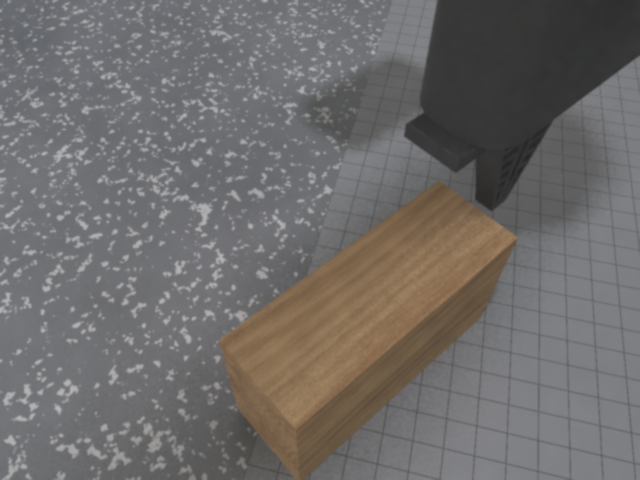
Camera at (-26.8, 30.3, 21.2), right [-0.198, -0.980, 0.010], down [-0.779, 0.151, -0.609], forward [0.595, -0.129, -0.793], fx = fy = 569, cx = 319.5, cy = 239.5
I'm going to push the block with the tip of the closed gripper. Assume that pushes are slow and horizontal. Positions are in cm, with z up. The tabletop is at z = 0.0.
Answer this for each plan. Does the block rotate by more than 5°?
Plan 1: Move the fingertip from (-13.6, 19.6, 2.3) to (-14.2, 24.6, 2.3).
Yes
